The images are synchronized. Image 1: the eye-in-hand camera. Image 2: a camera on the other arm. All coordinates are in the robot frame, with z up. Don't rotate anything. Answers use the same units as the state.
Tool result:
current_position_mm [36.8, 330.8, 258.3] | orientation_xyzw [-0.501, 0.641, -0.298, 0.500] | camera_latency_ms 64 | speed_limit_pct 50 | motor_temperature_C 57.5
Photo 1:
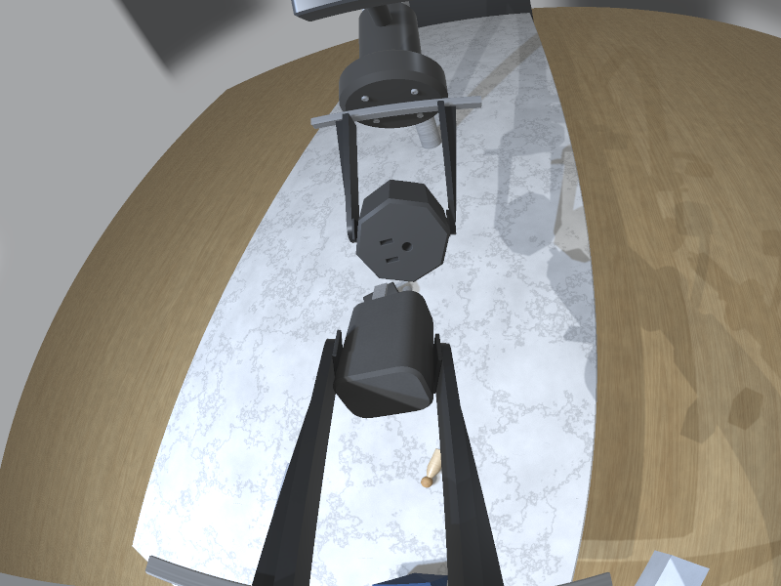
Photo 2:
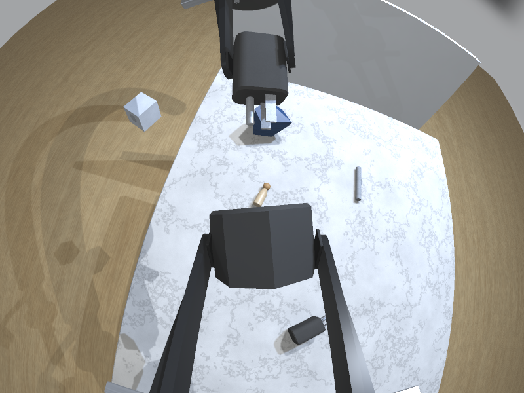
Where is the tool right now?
[36.8, 330.8, 258.3]
